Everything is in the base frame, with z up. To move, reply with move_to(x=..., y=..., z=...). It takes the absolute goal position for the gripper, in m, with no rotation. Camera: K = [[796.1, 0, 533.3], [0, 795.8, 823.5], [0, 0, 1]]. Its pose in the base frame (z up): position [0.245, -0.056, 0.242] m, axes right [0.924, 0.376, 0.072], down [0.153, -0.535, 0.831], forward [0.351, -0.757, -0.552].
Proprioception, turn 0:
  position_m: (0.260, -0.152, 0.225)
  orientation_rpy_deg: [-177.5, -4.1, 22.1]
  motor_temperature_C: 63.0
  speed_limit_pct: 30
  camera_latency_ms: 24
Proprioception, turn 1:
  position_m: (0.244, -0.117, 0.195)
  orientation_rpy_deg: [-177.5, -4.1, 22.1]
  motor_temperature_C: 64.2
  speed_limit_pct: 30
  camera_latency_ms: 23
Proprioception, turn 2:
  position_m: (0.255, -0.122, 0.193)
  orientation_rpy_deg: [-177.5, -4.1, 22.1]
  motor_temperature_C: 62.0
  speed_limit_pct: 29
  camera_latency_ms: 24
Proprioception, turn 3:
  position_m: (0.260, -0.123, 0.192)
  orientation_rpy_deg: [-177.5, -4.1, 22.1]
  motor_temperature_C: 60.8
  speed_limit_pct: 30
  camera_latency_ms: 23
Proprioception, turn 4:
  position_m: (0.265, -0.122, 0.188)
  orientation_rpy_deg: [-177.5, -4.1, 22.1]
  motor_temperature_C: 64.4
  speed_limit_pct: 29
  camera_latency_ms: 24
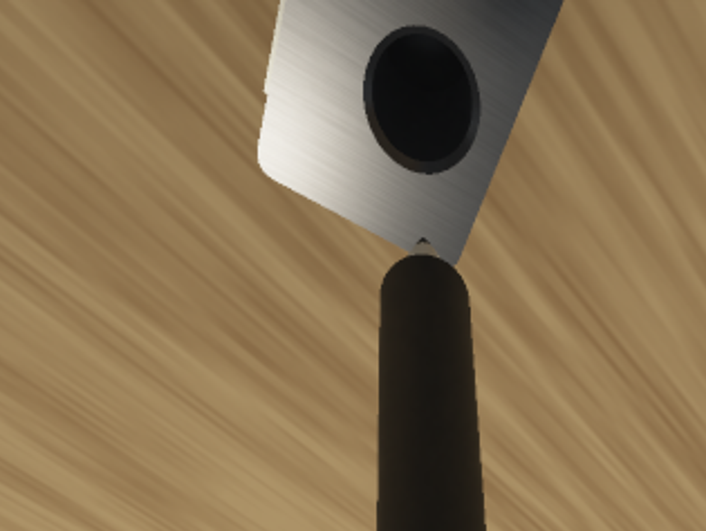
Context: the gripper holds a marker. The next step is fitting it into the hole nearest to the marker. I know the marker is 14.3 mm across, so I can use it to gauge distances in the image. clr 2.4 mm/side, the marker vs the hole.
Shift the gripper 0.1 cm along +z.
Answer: move_to(x=0.265, y=-0.122, z=0.189)
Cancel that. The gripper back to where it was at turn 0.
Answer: move_to(x=0.260, y=-0.152, z=0.225)
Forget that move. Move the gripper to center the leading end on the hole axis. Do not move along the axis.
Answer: move_to(x=0.262, y=-0.118, z=0.188)
